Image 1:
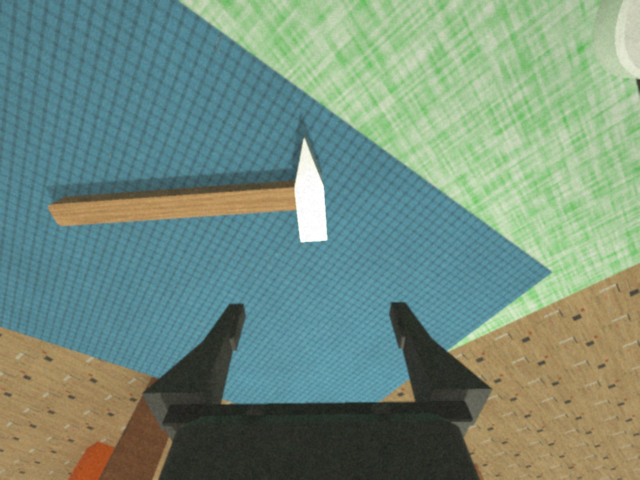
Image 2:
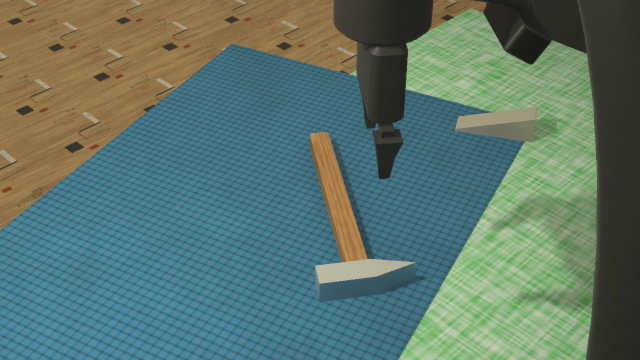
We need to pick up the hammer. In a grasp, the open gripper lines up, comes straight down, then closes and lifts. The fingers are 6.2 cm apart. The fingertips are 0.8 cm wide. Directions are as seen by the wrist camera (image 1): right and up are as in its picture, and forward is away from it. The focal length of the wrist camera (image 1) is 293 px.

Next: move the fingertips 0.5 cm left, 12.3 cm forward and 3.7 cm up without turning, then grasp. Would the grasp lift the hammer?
No

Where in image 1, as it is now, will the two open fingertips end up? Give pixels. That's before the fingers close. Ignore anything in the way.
(276, 231) and (349, 231)

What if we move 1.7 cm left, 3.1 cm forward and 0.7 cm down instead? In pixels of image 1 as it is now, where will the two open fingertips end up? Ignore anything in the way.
(228, 308) and (344, 307)

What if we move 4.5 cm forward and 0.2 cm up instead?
(264, 287) and (371, 286)

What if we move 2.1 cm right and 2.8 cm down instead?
(294, 374) and (438, 373)

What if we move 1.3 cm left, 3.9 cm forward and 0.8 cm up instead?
(239, 279) and (350, 278)

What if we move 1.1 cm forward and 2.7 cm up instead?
(251, 245) and (384, 244)

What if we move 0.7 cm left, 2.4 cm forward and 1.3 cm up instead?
(244, 272) and (365, 271)

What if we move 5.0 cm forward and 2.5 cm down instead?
(266, 331) and (370, 330)

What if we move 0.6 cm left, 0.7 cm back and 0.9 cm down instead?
(225, 335) and (378, 333)
